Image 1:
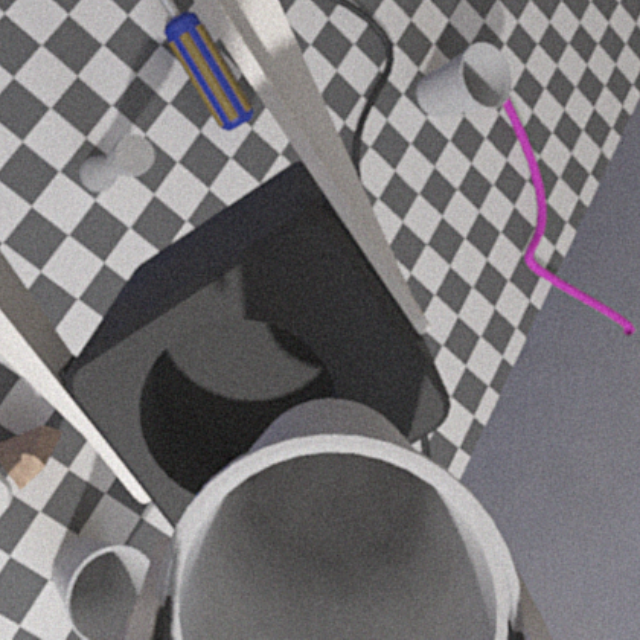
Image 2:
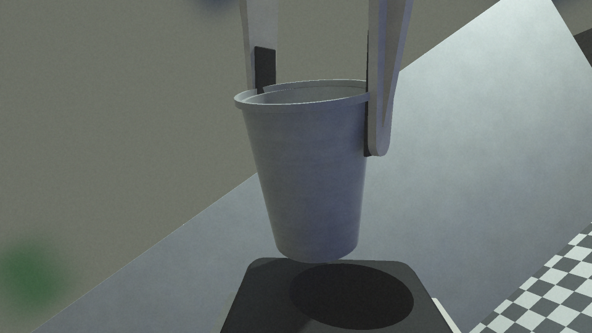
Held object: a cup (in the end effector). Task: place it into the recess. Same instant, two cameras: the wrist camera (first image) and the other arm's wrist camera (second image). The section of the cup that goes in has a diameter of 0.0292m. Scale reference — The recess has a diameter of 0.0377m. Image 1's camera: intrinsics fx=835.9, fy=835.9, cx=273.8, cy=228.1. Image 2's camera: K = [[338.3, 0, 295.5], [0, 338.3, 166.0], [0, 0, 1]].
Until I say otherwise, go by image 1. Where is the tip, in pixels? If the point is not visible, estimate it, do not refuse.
[332, 481]

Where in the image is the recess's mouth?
[239, 415]

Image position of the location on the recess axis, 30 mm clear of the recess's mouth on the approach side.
[227, 502]

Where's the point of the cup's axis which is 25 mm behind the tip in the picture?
[333, 534]

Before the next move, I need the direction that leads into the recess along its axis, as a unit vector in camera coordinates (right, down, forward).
[0.02, -0.22, 0.97]

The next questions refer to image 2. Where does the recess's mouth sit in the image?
[349, 290]

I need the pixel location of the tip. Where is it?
[316, 236]

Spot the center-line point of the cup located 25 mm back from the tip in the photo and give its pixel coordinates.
[311, 170]

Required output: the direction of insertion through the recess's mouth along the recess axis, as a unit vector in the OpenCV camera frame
[-0.01, 0.99, 0.17]

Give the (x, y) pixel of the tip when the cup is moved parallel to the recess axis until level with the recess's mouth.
[316, 267]

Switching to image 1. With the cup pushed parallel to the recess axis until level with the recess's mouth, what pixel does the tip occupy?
[329, 450]

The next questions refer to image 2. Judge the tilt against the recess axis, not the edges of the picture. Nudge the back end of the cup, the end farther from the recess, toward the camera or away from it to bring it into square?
Away from it

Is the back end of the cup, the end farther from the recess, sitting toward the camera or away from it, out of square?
Toward the camera

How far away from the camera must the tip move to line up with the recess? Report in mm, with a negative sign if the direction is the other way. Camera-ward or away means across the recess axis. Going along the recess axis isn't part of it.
-14.6

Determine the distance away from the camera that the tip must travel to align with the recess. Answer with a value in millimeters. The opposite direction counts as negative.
-14.6

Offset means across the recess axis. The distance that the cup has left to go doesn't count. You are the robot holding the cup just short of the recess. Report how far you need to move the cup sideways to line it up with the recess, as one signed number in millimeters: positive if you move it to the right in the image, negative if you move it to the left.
+11.2 mm

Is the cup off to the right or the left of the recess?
It's off to the left.

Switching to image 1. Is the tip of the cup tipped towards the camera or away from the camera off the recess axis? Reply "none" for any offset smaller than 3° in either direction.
Away

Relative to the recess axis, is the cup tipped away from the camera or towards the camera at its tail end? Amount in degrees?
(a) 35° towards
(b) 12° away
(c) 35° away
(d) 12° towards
d
